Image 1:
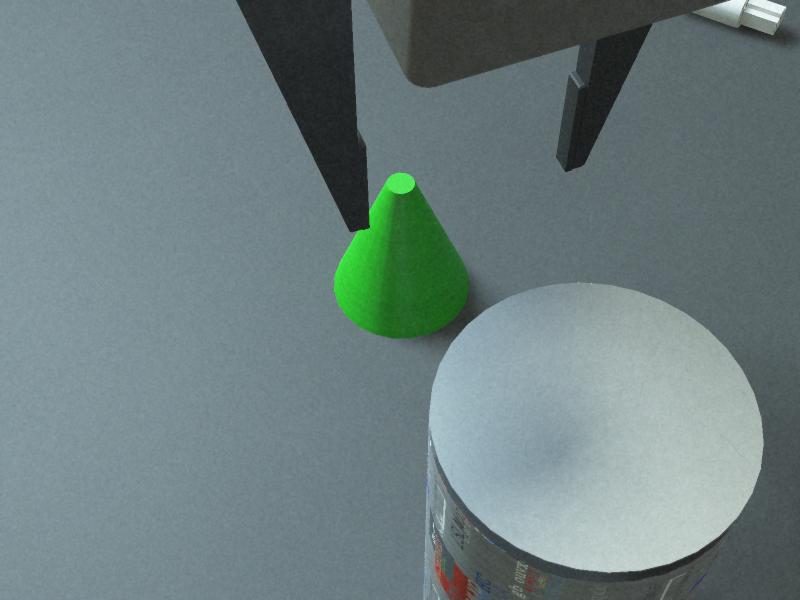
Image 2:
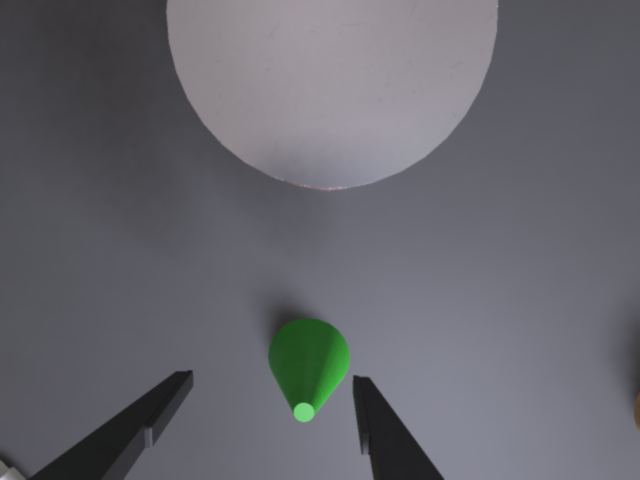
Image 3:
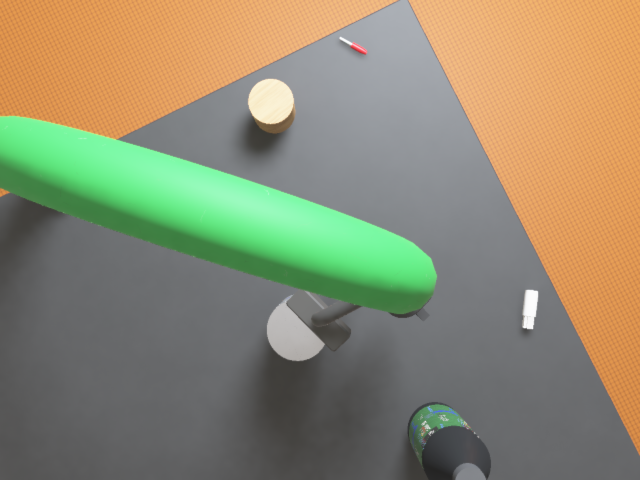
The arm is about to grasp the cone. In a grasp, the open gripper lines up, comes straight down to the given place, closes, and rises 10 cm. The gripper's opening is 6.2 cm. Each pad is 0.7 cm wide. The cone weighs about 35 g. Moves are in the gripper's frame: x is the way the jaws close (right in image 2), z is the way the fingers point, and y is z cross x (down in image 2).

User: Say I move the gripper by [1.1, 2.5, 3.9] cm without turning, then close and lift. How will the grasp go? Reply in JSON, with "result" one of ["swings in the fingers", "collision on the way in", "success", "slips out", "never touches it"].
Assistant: {"result": "success"}

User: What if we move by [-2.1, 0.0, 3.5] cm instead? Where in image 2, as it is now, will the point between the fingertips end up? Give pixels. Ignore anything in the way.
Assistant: [241, 341]

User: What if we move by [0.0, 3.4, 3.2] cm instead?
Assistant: [281, 412]

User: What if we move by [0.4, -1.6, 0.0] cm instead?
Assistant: [283, 341]

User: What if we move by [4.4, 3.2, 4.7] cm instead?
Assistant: [366, 393]

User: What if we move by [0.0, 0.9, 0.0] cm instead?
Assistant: [272, 402]

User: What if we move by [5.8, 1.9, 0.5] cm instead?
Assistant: [415, 421]
